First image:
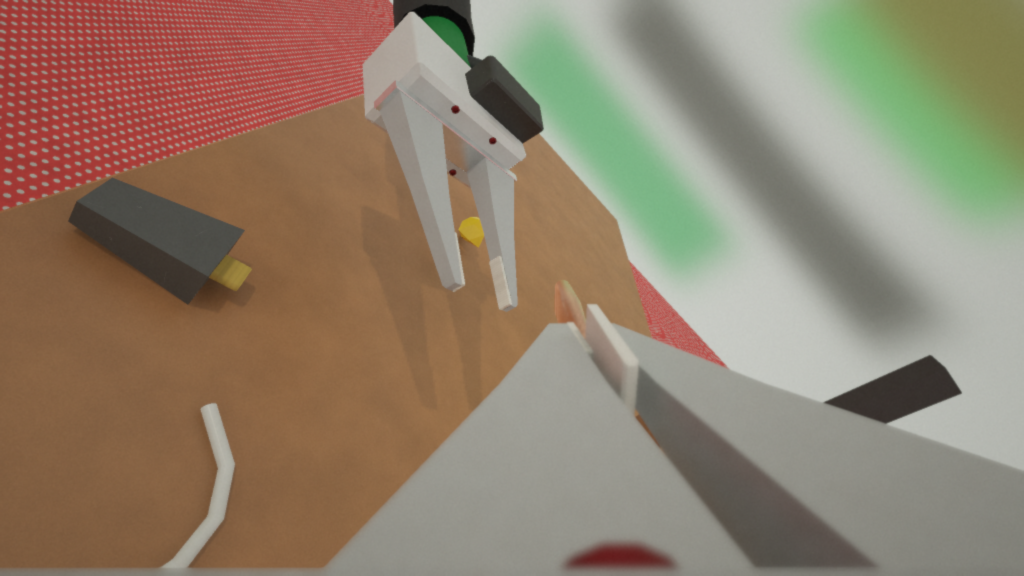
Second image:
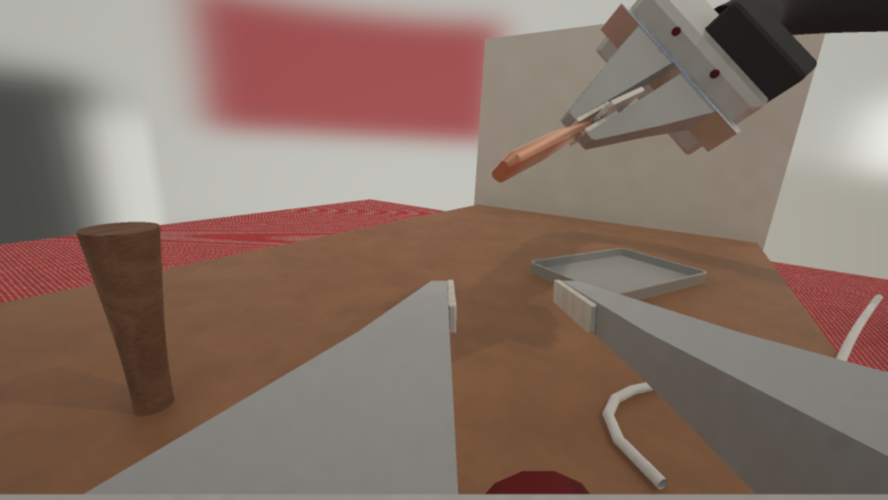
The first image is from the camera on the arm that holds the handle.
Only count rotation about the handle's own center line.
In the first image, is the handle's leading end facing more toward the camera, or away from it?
Away
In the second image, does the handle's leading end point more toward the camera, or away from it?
Toward
